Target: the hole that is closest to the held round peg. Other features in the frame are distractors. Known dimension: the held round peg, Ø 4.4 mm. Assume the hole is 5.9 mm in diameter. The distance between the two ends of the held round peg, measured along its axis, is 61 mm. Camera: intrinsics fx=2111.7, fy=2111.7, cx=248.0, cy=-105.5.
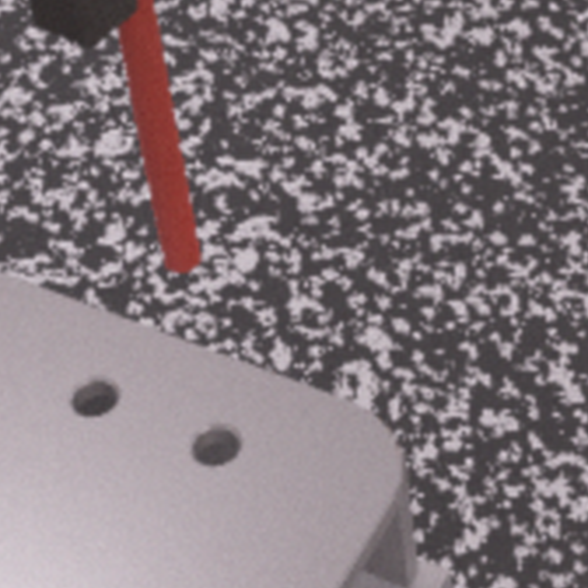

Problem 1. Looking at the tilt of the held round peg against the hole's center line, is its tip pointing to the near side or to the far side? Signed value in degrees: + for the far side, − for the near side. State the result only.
0
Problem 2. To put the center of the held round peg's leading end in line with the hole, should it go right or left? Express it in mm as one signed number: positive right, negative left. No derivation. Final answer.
-0.3
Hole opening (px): (215, 444)
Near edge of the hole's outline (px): (219, 462)
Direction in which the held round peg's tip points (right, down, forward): [0.12, 0.80, 0.58]
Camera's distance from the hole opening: 27.4 cm
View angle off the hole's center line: 40°
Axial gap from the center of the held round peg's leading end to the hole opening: 33.0 mm
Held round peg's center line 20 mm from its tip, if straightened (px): (158, 133)
